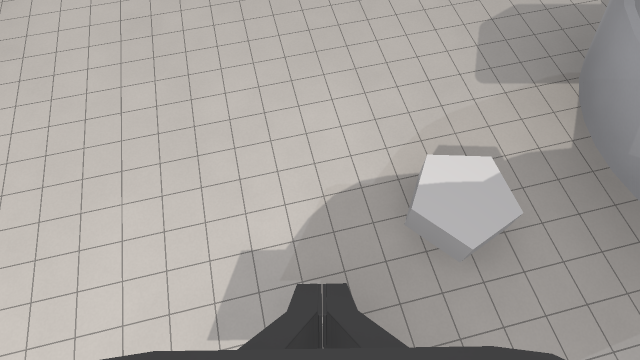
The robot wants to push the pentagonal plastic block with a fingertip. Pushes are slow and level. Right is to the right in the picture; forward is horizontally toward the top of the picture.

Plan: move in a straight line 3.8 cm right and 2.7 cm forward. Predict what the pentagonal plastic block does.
It slides along with almost no turn.
